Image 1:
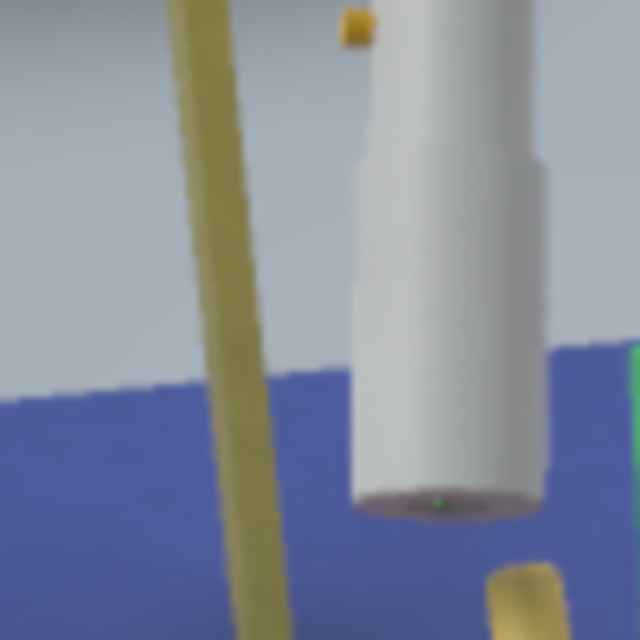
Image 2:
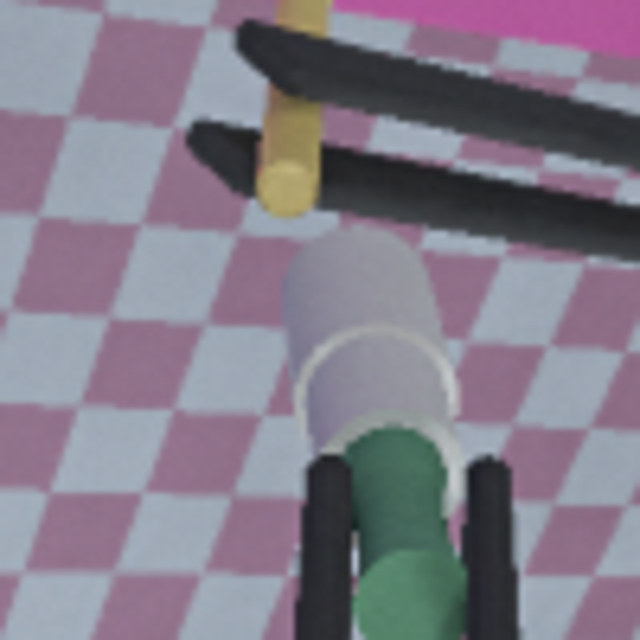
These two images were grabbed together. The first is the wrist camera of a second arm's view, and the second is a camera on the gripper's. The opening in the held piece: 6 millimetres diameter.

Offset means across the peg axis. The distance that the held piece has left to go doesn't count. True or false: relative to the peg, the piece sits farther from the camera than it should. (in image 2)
True

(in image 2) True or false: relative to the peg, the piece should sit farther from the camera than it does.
False

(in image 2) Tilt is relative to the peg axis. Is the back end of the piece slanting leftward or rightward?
It slants rightward.

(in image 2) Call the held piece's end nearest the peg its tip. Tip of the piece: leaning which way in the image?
Left

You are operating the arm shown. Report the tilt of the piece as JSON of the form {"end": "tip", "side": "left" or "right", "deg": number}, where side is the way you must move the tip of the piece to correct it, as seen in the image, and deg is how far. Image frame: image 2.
{"end": "tip", "side": "right", "deg": 5}

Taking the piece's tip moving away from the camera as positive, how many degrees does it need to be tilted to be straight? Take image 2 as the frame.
-8°

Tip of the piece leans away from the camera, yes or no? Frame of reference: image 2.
Yes

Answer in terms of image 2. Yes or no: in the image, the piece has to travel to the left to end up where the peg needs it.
Yes

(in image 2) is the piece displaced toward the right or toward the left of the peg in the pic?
toward the right
